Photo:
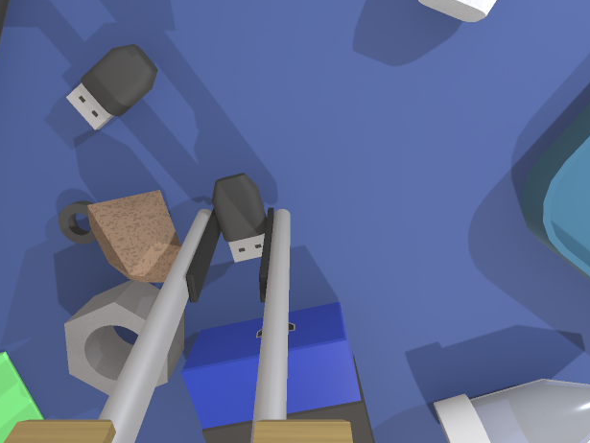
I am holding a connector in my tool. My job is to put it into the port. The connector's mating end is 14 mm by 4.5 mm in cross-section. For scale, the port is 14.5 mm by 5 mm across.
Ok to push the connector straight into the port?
Yes. It's lined up and straight, so push it straight in.

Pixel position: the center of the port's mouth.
[275, 329]

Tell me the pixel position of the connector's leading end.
[254, 256]

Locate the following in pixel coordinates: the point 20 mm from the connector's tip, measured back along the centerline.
[238, 205]

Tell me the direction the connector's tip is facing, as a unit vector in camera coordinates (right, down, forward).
[0.24, 0.94, 0.25]

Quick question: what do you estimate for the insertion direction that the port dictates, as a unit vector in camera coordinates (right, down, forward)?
[0.24, 0.94, 0.25]

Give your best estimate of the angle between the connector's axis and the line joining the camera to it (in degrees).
69.1

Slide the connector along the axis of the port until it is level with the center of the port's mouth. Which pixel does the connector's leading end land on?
[276, 329]

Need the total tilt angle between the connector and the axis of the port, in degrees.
0.2
